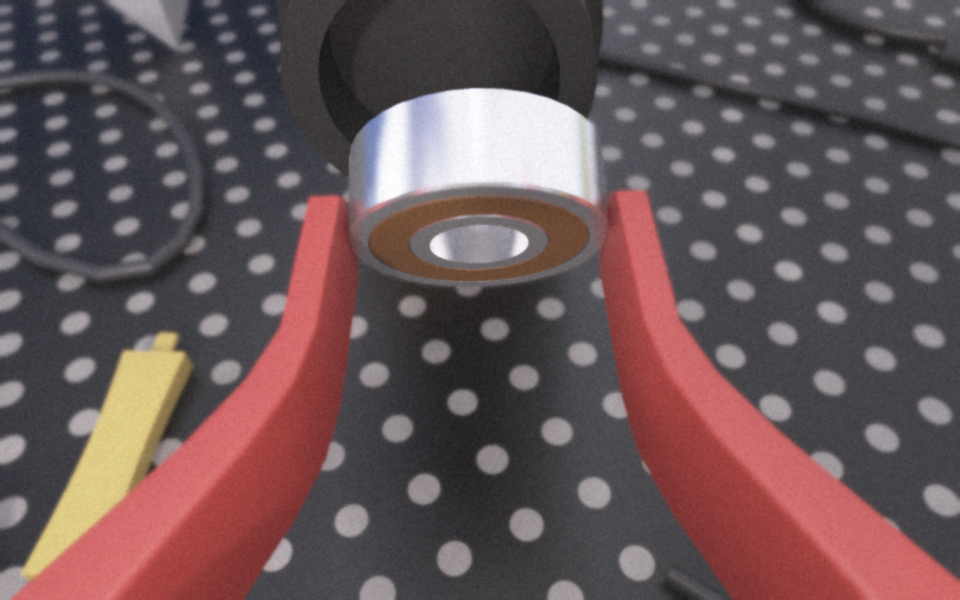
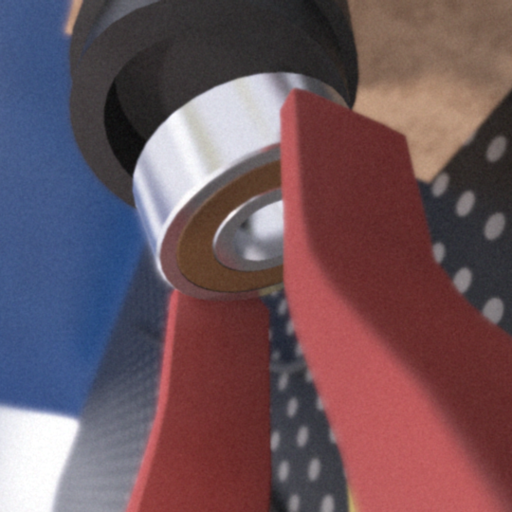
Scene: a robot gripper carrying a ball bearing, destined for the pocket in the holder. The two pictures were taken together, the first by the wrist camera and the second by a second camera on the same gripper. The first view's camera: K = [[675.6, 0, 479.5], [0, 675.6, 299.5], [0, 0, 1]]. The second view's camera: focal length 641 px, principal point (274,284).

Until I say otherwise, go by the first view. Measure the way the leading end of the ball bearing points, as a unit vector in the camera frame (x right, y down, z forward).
[-0.04, -0.95, 0.31]

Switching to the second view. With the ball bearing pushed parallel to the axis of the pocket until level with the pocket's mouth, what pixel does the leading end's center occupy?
(248,119)

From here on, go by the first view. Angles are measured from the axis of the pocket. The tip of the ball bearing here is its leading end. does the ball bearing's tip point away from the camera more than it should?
no

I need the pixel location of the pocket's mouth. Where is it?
(440,87)

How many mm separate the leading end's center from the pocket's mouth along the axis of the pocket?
9.7 mm

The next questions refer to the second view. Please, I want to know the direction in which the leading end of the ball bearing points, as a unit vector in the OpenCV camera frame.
[-0.36, -0.80, 0.48]

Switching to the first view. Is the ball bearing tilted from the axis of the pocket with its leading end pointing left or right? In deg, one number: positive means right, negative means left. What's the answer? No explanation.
-2.1

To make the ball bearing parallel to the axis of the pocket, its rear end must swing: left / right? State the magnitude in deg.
left, 2.1°

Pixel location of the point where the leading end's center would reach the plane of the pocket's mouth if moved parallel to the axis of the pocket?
(475,112)

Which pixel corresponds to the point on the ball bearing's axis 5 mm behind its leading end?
(477,205)

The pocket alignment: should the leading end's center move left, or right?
left

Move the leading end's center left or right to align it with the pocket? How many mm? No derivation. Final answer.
left, 4.1 mm

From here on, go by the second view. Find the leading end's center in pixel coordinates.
(247,168)

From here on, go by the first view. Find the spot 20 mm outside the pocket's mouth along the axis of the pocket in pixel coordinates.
(435,205)

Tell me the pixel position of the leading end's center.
(475,164)

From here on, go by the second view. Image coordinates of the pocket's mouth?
(212,133)

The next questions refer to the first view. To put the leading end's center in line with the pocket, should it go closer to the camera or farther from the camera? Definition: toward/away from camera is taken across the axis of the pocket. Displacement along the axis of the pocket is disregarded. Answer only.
closer

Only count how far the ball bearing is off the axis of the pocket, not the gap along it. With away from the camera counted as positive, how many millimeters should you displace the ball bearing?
-3.1 mm

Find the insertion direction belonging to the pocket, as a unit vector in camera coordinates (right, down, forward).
[-0.01, -0.76, 0.65]

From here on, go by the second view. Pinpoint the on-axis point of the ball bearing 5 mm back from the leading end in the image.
(262,200)

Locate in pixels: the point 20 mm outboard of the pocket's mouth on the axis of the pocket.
(203,245)
